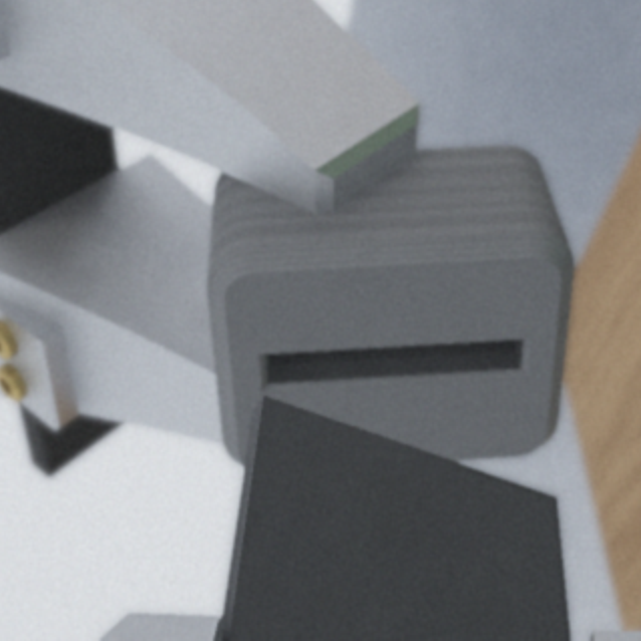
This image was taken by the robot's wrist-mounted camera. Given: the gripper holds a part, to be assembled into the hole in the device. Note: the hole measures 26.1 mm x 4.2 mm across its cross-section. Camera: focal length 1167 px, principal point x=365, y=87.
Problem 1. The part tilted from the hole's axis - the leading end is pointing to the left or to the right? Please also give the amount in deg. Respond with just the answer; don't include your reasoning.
Right, 7°
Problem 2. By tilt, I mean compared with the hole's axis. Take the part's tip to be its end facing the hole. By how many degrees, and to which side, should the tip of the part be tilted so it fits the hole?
7° to the left
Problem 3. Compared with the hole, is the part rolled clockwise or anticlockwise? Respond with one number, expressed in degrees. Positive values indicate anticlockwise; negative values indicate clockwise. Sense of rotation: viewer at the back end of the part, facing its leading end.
-27
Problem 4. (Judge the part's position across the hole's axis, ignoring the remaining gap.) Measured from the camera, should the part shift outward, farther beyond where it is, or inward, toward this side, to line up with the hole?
Outward
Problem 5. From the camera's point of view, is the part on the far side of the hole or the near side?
The near side
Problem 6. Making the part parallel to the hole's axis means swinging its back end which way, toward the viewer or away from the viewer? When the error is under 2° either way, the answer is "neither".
Toward
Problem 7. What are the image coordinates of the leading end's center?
x=408, y=453
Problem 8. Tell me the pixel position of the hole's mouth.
x=395, y=366
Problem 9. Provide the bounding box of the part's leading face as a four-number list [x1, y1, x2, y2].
[252, 393, 557, 508]
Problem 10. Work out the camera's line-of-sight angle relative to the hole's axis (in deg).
44°
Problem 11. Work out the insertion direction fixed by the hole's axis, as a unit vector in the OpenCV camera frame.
[-0.07, -0.51, 0.86]
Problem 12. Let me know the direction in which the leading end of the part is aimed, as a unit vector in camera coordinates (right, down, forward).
[0.05, -0.60, 0.80]
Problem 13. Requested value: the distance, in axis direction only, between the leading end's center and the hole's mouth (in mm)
27 mm
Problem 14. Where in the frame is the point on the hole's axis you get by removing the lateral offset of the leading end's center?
x=427, y=606
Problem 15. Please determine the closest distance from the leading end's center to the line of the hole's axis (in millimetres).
18 mm
